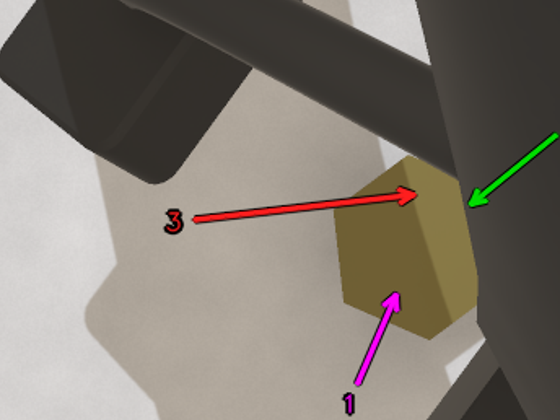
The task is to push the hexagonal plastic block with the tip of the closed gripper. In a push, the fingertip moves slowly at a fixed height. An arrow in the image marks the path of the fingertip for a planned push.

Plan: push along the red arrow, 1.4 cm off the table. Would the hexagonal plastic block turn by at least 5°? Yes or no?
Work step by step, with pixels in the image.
The push goes from (195, 219) to (413, 194).
In the image, it goes mostly right.
The center of mass is at (418, 248).
The push's line passes above the center of mass.
Pushing right, above the center of mass, turns it clockwise.
Answer: Yes
